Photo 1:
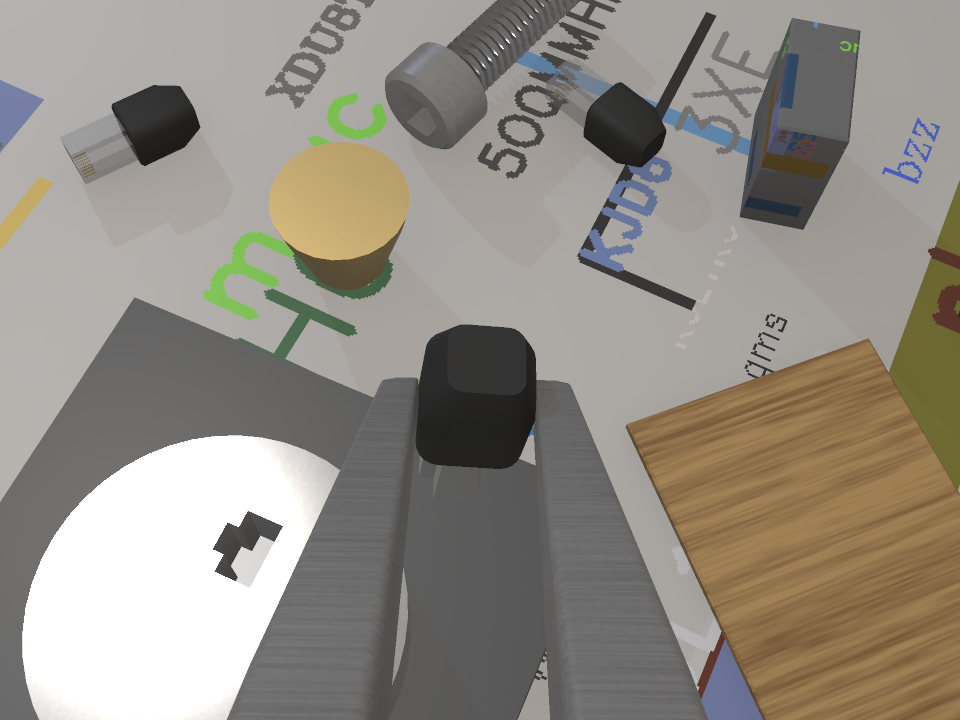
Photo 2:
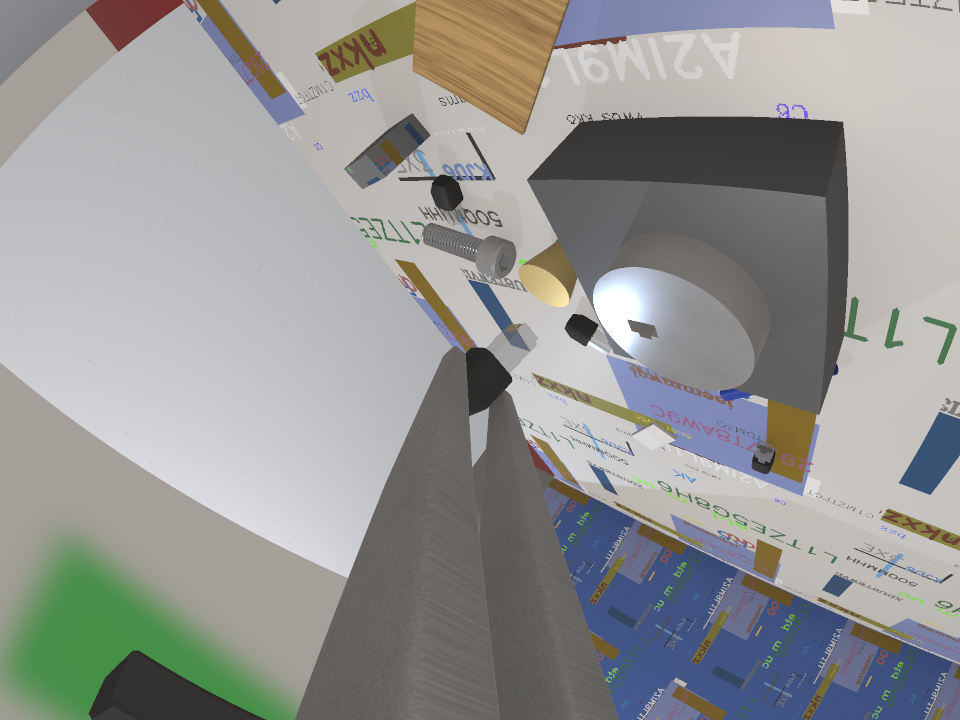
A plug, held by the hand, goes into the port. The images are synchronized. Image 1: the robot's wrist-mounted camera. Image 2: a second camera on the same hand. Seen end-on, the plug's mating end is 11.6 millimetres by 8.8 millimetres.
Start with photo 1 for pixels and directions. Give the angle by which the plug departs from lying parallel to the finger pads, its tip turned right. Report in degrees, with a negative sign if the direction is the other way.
-7
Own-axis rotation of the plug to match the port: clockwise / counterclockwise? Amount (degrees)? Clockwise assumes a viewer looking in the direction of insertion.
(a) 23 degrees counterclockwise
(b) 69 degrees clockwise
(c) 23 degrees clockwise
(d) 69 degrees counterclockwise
c
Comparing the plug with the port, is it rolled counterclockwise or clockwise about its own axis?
counterclockwise
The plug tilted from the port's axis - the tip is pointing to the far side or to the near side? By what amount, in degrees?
1 degree to the near side
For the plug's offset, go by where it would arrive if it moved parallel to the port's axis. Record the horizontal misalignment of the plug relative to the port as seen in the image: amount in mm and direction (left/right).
35.0 mm right
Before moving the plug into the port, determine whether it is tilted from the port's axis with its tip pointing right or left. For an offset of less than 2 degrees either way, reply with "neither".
left
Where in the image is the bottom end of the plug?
(456,464)
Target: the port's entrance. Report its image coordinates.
(248,548)
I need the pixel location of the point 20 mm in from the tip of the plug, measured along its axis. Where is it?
(473,405)
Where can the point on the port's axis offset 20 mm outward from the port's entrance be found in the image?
(228,512)
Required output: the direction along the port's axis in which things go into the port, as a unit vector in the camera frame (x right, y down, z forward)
[-0.03, 0.43, 0.90]
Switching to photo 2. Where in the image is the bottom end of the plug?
(523,331)
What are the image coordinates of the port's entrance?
(642,328)
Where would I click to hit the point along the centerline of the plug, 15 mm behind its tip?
(492,363)
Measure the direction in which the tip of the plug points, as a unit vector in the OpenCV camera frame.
[0.67, -0.69, 0.27]
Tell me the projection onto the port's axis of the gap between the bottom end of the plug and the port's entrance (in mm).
33.0
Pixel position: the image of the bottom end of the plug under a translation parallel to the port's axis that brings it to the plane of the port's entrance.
(575,260)
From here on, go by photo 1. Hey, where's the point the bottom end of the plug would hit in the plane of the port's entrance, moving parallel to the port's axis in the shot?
(454,530)
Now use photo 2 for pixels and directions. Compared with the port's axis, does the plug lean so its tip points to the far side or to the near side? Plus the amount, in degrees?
0 degrees
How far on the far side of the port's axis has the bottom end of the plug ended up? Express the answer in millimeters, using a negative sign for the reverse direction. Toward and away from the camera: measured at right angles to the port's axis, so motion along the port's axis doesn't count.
-13.0
